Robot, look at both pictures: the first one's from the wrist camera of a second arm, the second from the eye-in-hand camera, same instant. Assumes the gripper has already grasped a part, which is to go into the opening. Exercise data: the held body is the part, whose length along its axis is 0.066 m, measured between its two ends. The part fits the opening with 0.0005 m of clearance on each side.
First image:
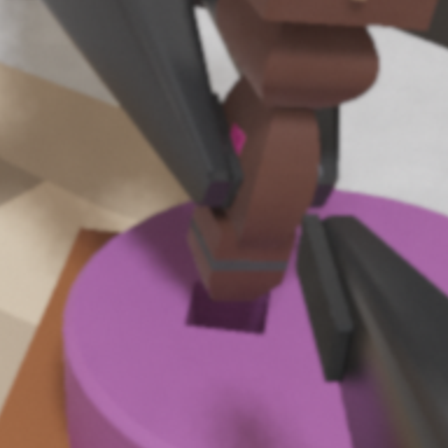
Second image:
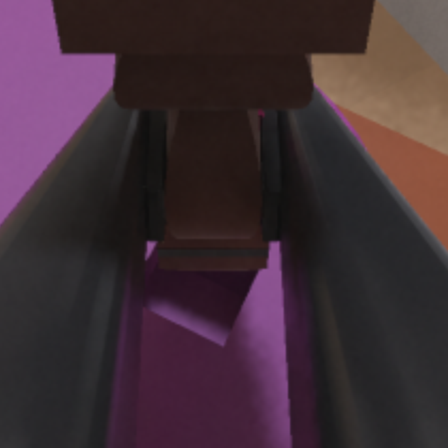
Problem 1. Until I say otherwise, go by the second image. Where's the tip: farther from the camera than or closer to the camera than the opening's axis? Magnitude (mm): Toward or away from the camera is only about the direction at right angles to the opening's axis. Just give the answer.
Farther, 2.4 mm
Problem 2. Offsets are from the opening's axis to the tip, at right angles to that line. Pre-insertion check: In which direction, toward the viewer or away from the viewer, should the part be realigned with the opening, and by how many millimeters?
Toward the viewer, 2.4 mm
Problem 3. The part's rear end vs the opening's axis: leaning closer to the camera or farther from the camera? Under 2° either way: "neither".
neither
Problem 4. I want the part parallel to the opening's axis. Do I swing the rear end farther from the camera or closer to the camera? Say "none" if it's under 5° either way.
none
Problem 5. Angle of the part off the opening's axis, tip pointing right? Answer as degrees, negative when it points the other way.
10
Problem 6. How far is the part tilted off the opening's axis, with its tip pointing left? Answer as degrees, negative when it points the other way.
-10
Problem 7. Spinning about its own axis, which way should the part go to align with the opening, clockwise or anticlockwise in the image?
It should go clockwise.
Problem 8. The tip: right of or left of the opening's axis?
Right
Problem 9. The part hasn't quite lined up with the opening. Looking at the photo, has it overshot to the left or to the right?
It has overshot to the right.
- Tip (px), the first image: [226, 287]
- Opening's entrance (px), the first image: [228, 306]
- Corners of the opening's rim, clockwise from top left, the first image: [194, 280], [271, 288], [264, 335], [183, 325]
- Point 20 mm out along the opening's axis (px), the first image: [234, 213]
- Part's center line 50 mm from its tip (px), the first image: [297, 26]
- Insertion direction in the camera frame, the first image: [0.02, 0.84, 0.54]
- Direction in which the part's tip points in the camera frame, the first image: [-0.14, 0.82, 0.55]
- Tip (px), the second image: [213, 244]
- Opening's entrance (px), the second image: [196, 278]
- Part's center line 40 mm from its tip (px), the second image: [213, 48]
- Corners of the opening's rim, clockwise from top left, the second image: [171, 214], [264, 259], [223, 346], [125, 298]
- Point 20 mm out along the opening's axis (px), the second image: [221, 207]
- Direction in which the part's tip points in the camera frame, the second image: [0.00, 0.61, 0.79]
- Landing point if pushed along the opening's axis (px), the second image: [206, 264]
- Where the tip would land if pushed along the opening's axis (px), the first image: [225, 314]
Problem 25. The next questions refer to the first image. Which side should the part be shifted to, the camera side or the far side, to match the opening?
The far side, 2.4 mm.
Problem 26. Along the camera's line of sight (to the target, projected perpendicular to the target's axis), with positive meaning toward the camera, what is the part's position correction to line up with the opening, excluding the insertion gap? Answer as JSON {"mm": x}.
{"mm": -2.4}
